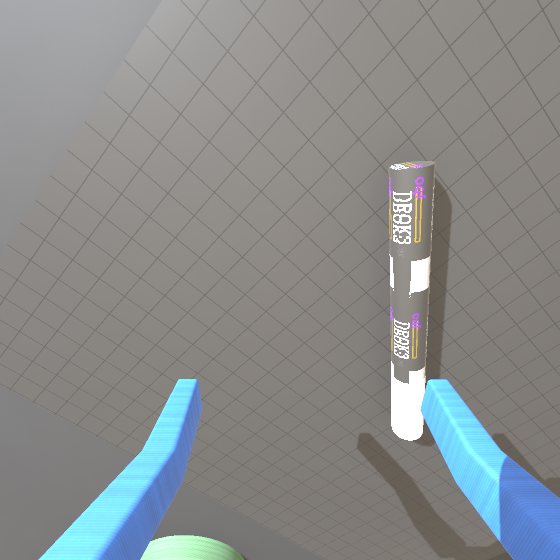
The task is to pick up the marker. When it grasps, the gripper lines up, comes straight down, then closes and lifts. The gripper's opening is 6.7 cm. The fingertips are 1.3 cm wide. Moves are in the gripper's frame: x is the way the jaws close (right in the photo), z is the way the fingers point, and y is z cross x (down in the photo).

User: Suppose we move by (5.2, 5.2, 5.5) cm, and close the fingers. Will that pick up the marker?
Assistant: Yes.

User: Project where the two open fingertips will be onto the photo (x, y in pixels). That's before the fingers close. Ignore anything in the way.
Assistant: (333, 390) and (461, 390)

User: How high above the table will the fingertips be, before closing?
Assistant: 0.7 cm

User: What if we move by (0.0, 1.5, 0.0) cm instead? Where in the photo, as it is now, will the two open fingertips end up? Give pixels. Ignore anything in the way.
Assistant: (205, 431) and (414, 431)

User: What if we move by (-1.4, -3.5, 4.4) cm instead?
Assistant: (180, 237) and (358, 237)

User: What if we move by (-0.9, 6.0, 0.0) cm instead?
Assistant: (192, 513) and (367, 513)
